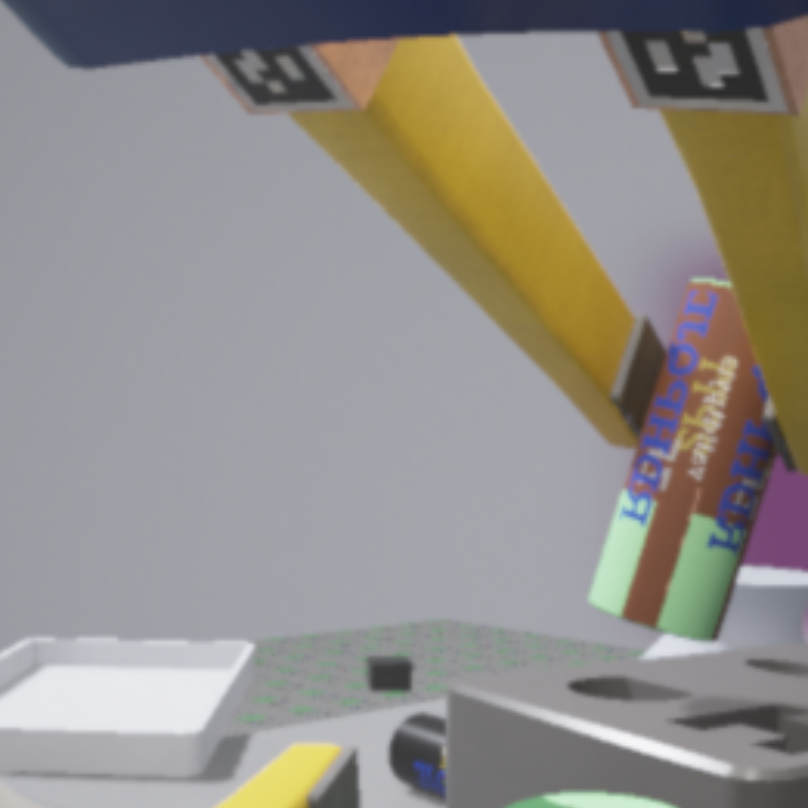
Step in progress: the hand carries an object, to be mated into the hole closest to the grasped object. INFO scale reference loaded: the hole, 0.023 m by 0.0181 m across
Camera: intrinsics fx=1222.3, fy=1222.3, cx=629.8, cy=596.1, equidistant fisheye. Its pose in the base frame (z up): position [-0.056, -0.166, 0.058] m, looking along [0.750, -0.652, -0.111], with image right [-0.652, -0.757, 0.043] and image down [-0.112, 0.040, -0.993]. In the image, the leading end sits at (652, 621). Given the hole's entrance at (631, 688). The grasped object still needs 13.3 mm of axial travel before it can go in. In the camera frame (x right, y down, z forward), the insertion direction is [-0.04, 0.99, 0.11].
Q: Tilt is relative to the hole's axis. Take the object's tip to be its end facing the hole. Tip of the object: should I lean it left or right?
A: Right.
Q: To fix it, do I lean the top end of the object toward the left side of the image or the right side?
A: Left side
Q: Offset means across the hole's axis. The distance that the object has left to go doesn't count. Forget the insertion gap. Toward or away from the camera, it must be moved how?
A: Away from the camera
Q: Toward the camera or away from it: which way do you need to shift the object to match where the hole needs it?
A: Away
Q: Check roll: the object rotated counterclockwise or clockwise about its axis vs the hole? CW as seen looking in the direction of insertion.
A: Counterclockwise
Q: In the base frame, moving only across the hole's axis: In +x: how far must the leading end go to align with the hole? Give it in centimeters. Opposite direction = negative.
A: +0.89
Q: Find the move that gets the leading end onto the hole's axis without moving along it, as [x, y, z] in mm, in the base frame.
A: [8.9, -3.7, 0.0]
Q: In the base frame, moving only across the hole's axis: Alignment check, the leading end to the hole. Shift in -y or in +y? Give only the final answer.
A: -y
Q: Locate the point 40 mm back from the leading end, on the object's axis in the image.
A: (724, 394)
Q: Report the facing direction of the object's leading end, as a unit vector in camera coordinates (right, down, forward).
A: [-0.30, 0.95, 0.10]
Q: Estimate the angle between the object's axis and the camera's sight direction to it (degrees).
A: 83.4°
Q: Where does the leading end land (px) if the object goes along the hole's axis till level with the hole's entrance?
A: (649, 699)
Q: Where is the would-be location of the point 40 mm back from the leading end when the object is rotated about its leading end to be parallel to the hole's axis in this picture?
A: (663, 382)
